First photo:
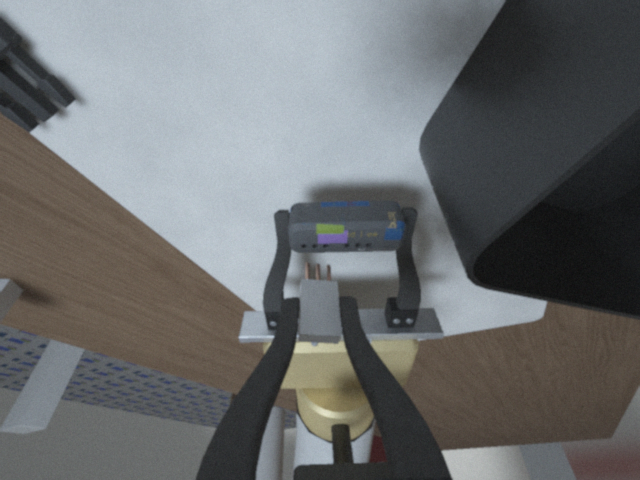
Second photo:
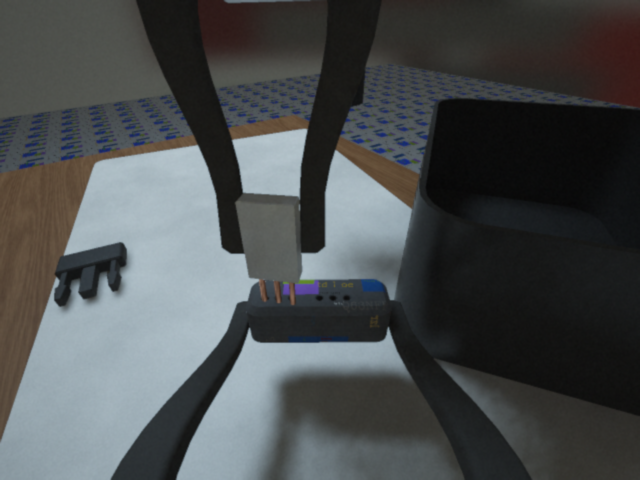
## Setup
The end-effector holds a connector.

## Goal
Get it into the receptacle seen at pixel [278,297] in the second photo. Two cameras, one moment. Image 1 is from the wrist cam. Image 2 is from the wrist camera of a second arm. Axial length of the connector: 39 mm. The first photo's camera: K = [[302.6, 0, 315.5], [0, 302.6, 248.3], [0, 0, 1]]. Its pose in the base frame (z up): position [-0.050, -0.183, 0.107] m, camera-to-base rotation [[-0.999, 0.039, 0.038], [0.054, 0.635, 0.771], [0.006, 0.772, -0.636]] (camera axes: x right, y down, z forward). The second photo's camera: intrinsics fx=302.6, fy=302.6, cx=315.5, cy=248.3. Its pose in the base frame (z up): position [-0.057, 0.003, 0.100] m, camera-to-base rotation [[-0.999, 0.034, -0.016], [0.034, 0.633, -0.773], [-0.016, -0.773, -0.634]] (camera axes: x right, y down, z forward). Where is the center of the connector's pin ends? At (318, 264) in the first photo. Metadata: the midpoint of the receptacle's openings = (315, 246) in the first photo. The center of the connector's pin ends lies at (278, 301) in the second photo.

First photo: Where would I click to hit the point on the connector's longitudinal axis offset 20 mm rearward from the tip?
(318, 299)
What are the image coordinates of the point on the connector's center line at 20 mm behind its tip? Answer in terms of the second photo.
(273, 254)
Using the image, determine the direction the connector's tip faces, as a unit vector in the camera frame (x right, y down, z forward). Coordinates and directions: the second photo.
[0.01, 0.82, 0.57]
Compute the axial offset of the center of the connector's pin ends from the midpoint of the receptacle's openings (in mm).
5
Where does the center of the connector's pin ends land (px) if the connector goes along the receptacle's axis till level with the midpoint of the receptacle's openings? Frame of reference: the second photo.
(280, 311)
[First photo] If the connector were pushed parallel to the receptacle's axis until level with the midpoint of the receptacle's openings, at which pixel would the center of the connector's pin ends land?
(318, 256)
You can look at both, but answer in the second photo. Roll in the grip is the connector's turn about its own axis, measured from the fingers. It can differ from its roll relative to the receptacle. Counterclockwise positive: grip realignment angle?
+10°
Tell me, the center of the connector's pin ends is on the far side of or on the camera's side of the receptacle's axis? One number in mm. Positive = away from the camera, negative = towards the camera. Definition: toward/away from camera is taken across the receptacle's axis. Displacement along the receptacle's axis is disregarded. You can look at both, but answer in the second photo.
-7
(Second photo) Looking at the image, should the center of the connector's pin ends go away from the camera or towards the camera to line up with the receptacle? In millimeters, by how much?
7 mm away
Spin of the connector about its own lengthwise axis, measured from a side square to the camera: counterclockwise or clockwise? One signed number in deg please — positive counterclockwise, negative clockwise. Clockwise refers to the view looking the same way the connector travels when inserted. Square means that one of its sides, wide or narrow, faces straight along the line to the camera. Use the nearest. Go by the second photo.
-20
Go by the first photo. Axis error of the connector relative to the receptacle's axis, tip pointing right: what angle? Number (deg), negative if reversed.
0
